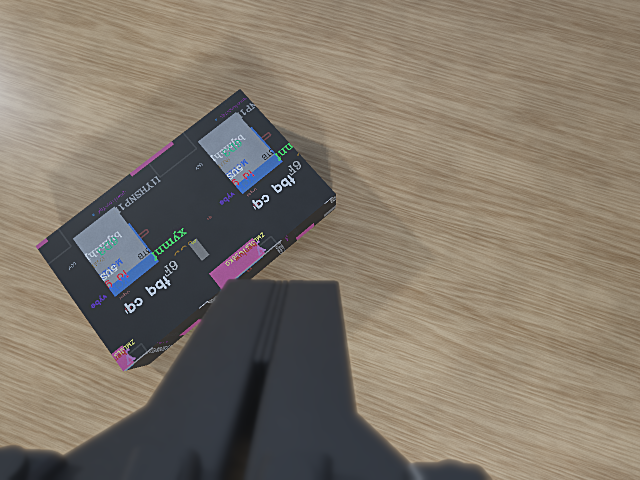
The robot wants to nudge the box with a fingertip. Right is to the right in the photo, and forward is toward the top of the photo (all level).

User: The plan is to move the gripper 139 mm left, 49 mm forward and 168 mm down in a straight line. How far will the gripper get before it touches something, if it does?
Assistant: About 193 mm
